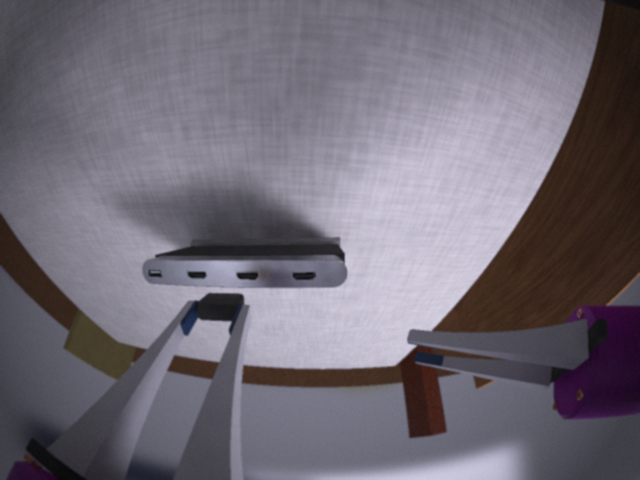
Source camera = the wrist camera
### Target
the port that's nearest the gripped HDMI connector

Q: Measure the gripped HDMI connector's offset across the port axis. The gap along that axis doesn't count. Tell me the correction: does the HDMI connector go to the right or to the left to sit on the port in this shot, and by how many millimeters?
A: To the right, 3 millimeters
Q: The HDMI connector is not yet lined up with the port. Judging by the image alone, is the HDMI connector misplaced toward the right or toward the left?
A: Toward the left
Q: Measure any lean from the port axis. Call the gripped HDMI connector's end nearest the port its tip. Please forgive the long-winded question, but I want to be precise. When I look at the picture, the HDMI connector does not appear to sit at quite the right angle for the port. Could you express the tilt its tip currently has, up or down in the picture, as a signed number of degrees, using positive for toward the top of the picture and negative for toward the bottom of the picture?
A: -3°
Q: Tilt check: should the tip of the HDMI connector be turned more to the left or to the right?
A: right
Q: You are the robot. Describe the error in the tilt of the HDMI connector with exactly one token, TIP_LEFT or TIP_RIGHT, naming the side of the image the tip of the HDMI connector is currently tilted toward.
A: TIP_LEFT
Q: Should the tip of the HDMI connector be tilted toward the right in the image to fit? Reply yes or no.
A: yes
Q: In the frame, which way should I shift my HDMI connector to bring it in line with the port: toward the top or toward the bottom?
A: top
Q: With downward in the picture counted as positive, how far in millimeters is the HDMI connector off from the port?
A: +6 mm
